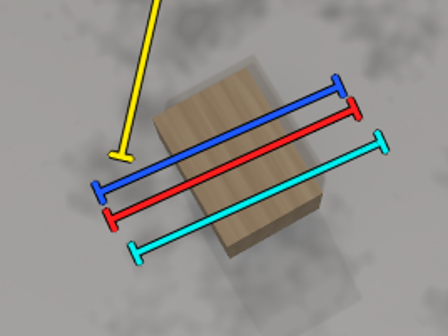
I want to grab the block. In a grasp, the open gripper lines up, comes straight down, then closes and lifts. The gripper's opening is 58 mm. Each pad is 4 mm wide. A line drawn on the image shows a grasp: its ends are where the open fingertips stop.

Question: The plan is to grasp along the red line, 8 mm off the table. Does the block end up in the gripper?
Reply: Yes
